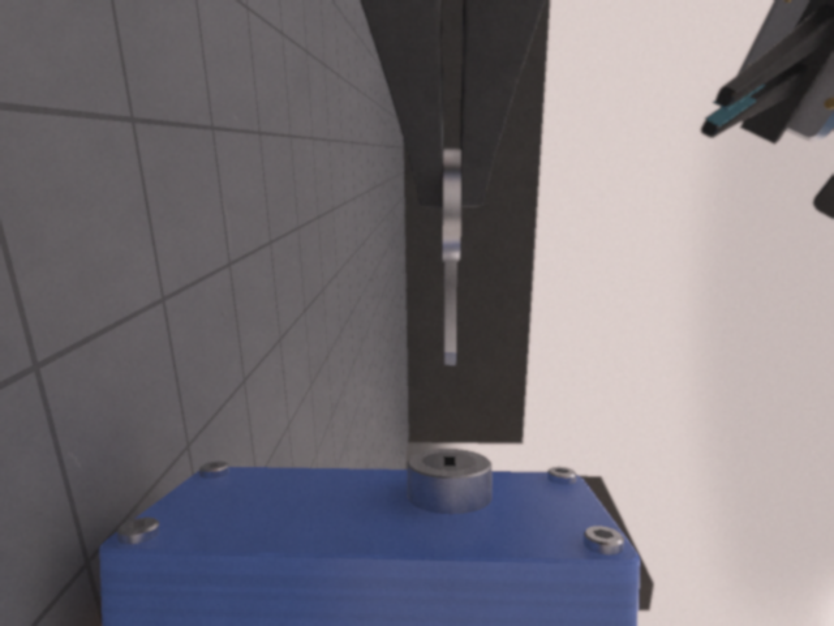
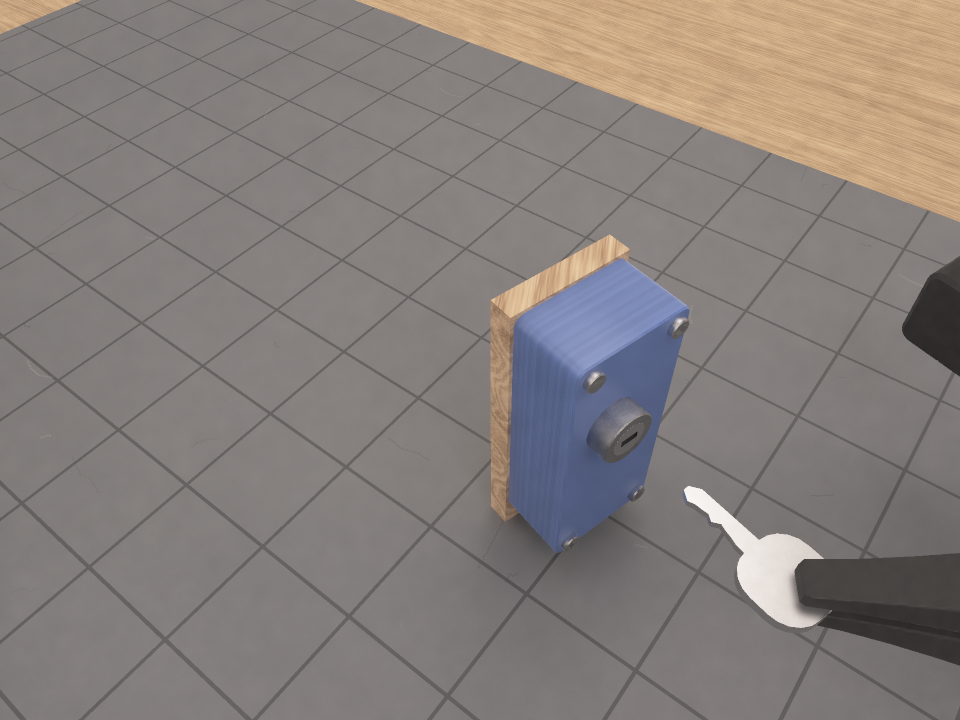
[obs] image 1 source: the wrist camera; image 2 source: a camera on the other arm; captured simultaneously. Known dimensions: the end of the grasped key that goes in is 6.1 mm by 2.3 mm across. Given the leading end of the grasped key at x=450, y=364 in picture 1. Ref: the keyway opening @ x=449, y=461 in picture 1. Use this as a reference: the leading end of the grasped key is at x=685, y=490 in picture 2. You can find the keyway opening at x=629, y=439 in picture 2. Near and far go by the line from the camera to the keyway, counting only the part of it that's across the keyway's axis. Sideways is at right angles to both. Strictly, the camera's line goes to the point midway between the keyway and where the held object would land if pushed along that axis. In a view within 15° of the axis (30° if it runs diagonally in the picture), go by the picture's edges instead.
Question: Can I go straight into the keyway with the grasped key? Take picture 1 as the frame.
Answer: Yes. It's lined up and straight, so guide it straight in.
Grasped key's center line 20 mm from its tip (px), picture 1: x=450, y=273
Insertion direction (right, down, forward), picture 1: [0.00, 1.00, 0.06]
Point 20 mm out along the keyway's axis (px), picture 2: x=680, y=485
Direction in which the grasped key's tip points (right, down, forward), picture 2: [-0.61, -0.59, 0.53]
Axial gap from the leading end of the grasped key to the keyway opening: 21.7 mm
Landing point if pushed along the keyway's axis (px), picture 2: x=629, y=439
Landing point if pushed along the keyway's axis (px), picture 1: x=449, y=461
